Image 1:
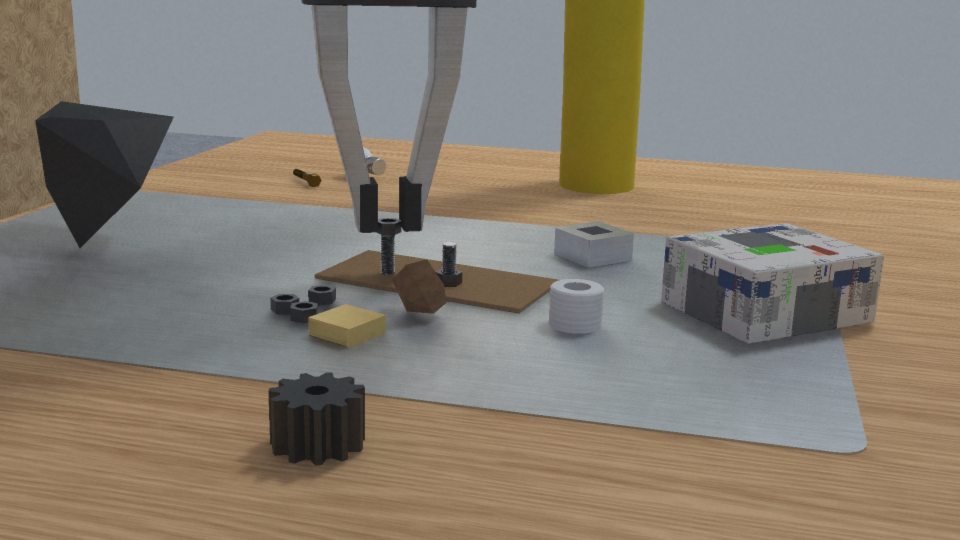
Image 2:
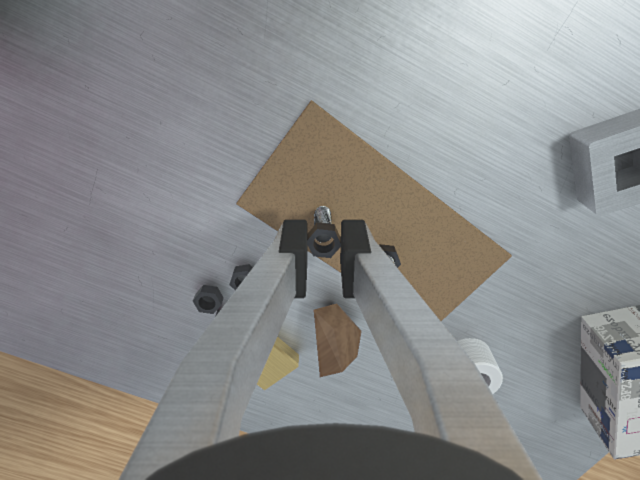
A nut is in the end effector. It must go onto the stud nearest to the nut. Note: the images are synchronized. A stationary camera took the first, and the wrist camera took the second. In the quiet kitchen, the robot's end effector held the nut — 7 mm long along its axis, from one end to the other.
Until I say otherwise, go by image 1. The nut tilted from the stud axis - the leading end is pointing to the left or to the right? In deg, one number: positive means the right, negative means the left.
0
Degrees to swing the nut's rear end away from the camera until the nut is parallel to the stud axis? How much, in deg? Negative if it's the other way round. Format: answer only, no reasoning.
0
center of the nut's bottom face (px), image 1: [388, 232]
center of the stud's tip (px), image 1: [387, 234]
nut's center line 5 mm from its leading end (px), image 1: [388, 223]
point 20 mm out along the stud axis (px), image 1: [387, 199]
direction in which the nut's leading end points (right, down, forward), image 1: [-0.03, 0.96, 0.29]
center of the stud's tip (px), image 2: [323, 234]
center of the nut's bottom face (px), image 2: [323, 236]
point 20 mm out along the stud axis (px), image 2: [323, 258]
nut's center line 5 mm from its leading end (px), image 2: [323, 241]
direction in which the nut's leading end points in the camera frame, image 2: [0.00, -0.46, 0.89]
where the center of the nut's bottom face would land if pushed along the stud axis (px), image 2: [323, 235]
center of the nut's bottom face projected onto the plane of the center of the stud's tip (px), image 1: [388, 234]
